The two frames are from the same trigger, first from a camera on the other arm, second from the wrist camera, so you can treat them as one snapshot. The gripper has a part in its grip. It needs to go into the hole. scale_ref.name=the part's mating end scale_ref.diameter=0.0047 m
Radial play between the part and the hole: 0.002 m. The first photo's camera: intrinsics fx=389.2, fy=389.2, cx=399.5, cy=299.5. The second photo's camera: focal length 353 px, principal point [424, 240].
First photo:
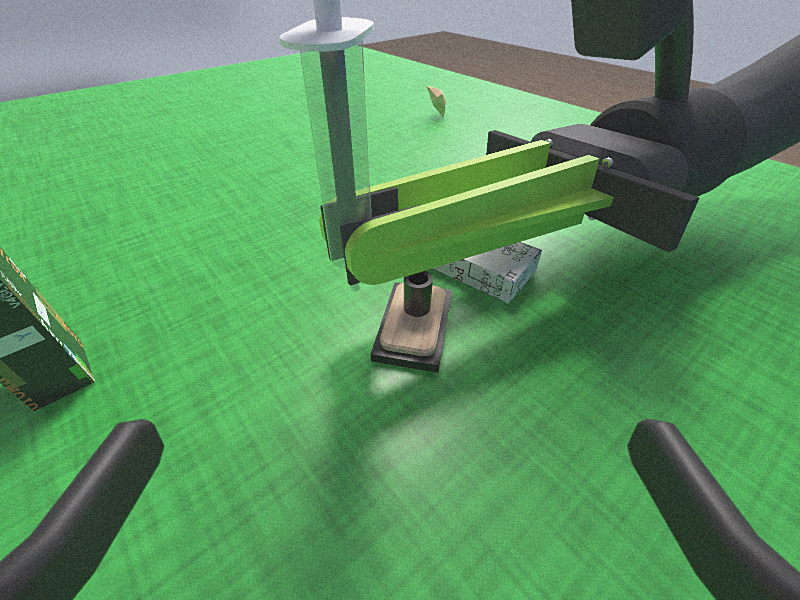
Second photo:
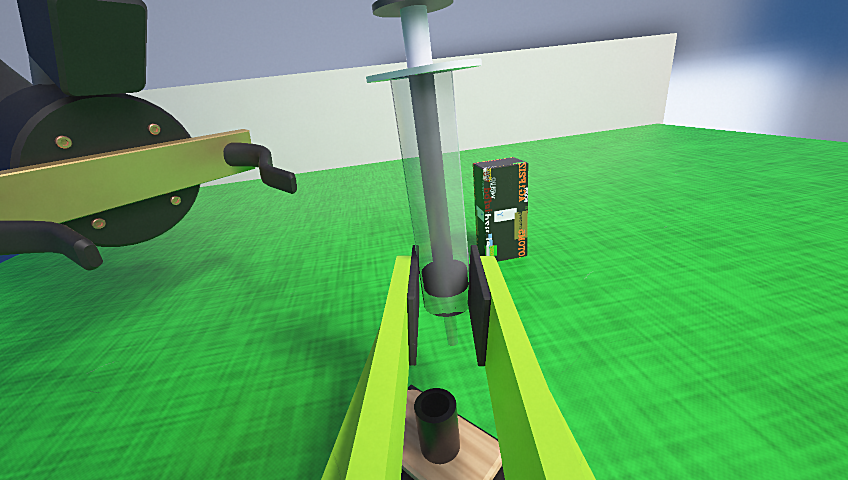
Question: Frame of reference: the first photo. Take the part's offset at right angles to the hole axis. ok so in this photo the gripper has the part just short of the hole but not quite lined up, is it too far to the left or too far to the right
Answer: too far to the left
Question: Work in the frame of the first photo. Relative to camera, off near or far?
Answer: Near
